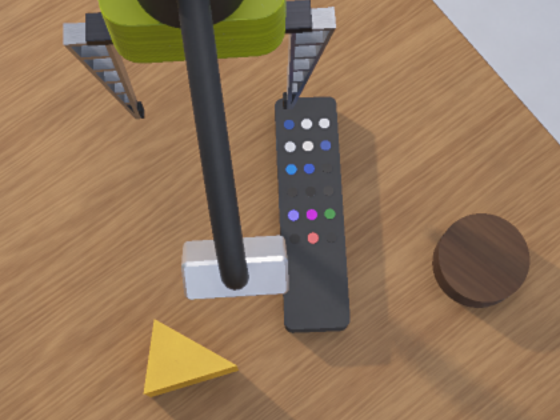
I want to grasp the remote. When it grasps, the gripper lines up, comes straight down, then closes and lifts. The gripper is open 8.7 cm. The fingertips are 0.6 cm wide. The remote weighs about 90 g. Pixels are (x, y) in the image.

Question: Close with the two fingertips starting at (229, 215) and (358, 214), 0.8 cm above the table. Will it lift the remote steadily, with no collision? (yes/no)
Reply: yes
